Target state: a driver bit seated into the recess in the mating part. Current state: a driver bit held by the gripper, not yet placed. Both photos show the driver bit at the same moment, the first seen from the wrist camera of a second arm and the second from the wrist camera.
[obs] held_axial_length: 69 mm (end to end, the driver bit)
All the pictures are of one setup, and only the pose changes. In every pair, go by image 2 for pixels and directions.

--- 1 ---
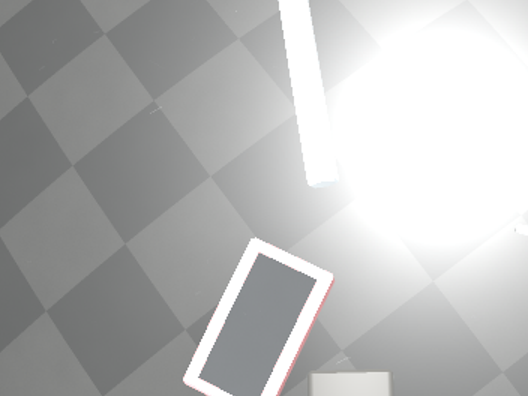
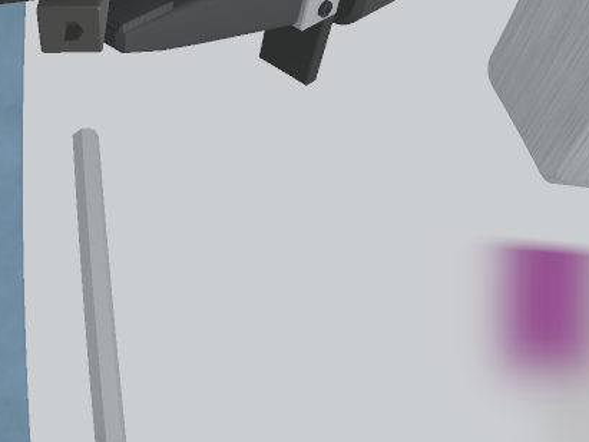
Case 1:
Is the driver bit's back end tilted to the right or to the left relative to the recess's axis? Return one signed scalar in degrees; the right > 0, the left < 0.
9
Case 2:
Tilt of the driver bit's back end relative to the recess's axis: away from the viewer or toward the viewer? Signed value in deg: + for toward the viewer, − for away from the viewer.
-7
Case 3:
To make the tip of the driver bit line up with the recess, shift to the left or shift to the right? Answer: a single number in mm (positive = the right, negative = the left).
-5
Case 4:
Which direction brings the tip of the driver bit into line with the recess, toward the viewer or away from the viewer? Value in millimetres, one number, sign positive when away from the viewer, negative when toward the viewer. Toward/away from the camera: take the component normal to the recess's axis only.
-2
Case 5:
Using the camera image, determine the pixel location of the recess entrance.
x=69, y=31
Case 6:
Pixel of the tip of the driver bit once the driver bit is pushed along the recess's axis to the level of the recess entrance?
x=97, y=43

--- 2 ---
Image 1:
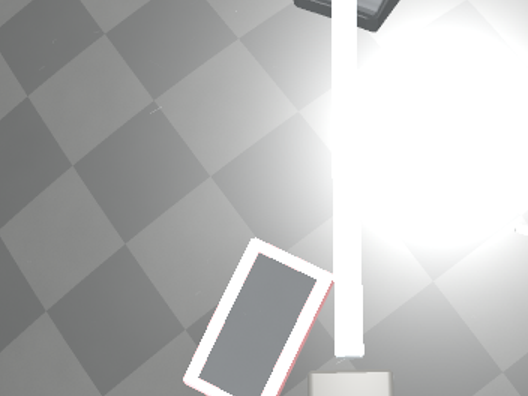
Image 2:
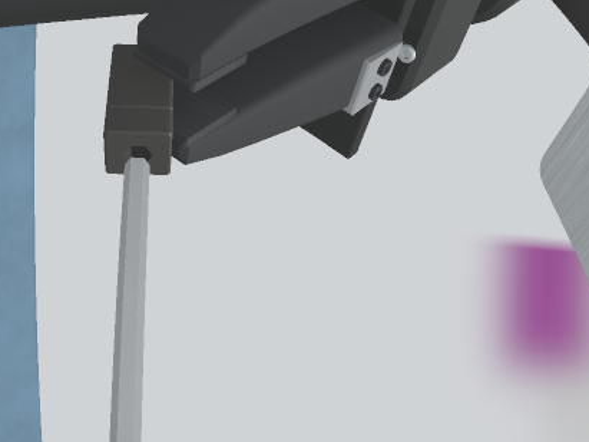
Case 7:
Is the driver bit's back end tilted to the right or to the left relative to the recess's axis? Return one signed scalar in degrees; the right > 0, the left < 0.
0
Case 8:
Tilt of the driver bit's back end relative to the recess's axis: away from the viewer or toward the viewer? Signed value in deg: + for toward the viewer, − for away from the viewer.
0
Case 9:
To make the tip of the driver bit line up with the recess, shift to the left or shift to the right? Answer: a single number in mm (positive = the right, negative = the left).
0
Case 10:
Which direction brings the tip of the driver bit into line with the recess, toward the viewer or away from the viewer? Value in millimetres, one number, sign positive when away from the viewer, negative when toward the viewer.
0
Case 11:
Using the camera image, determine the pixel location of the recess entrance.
x=137, y=155
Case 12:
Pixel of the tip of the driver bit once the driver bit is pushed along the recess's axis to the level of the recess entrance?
x=137, y=155
